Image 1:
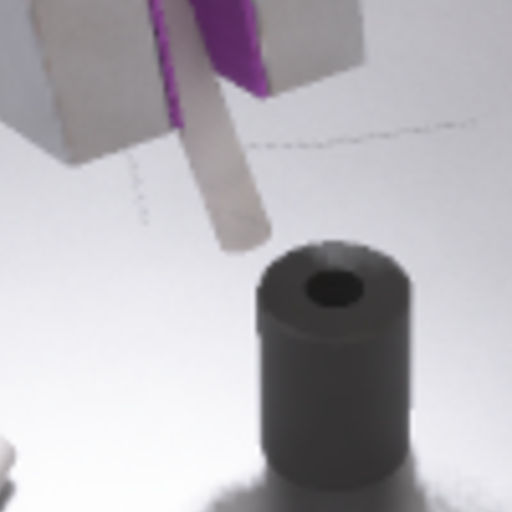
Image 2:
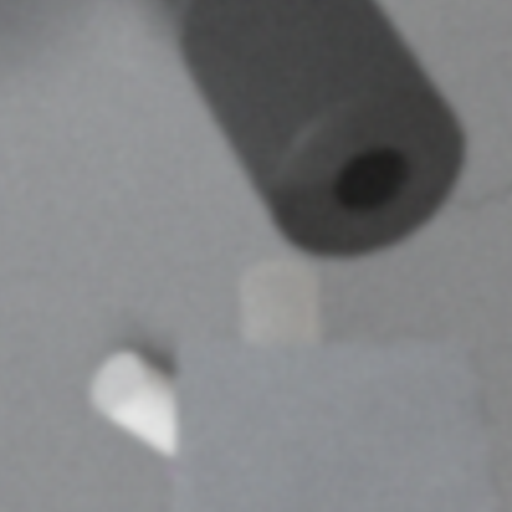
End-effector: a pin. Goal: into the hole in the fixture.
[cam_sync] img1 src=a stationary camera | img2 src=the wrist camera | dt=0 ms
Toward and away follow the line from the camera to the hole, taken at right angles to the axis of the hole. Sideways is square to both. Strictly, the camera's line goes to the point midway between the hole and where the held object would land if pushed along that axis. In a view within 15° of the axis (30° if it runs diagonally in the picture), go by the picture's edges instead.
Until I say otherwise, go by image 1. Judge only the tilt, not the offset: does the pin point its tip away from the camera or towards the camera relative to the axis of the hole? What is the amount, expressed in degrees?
towards, 11 deg
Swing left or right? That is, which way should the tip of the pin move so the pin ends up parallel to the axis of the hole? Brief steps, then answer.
Tip at (246, 238)
20 mm back along its center line: (168, 27)
If it were straight, that would be at (242, 40)
The difference has a component of 74.9 px left
At about 12.81 px/mm, that's 74.9 / 12.81 = 5.8 mm
Its tail end leans asin(5.8 / 20) = 17° that way, so its tip points right
Answer: left
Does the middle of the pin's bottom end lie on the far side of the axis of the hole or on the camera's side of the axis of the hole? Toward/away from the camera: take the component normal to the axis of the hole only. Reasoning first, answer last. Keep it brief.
Image 1: tip at (246, 238), hole at (334, 288)
Image 2: tip at (278, 283), hole at (371, 180)
Let g be the gap along the axis, d the offset away from image 1's camera, and s the offset to the right in image 1
s ≈ -7.1 mm
In image 1 it looks 4.0 mm out along the axis: 0.76 g + 0.66 d + 0.01 s = 4.0
In image 2 it looks 2.3 mm out along the axis: 0.71 g - 0.6 d - 0.38 s = 2.3
Solving: g = 2.4 mm, d = 3.5 mm
Answer: far side
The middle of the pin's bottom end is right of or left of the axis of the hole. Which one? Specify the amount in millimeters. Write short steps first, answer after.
Tip at (246, 238), hole at (334, 288)
Gap along the axis ≈ 2.4 mm
Pushed straight in, it lands at (246, 260)
Its miss has a component of 87.6 px left
Scale that way ≈ 12.35 px/mm
Offset = 87.6 / 12.35 = 7.1 mm
Answer: left, 7.1 mm
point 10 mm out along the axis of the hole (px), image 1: (334, 192)
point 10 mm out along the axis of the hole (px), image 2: (437, 285)
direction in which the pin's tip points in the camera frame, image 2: [0.00, -0.79, 0.61]
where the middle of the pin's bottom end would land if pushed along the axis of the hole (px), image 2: (264, 258)
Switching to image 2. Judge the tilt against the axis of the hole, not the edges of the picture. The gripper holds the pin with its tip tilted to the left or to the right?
The tip is tilted to the right.
